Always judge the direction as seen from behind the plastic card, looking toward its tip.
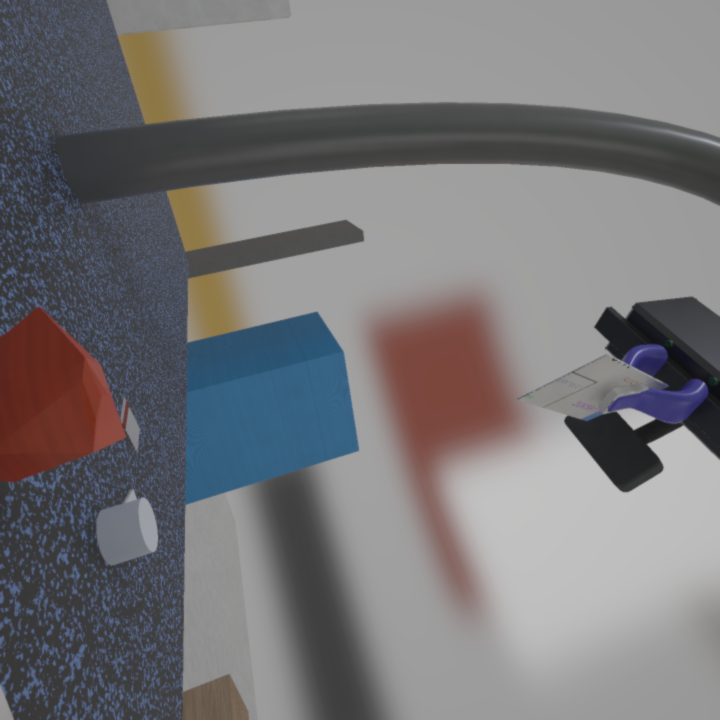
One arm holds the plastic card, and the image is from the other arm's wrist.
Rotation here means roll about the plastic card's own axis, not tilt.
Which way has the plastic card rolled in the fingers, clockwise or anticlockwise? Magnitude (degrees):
17 degrees anticlockwise

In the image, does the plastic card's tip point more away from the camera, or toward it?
toward
